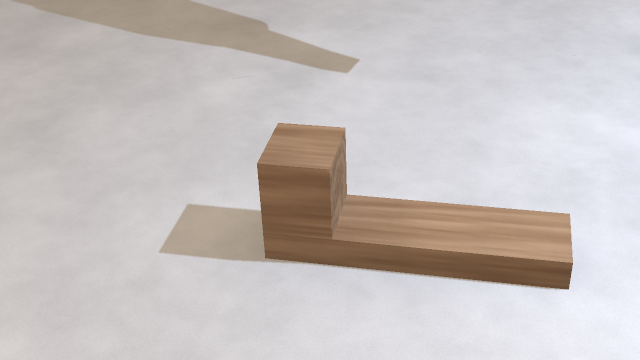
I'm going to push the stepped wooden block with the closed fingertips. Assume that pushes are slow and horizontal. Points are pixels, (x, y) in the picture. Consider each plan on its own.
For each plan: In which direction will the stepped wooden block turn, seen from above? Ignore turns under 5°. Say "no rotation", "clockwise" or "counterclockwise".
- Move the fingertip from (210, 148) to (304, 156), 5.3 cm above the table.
no rotation
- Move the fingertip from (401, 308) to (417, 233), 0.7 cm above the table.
counterclockwise
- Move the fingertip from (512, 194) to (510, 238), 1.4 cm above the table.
clockwise
